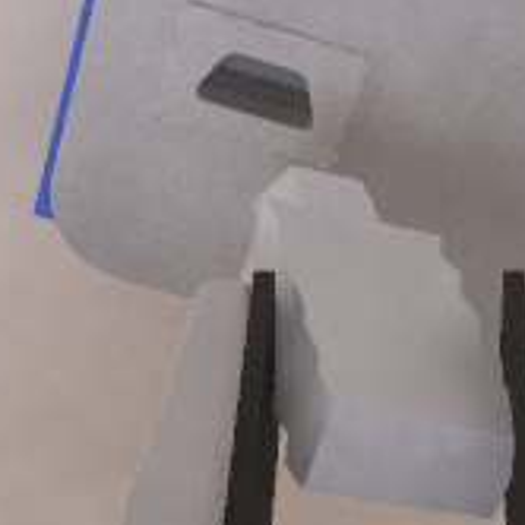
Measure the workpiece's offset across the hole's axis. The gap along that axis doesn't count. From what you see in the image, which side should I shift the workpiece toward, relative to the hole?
The left
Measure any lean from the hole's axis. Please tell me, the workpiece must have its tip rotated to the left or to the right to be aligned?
To the right.
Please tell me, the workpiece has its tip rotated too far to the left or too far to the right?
Too far to the left.
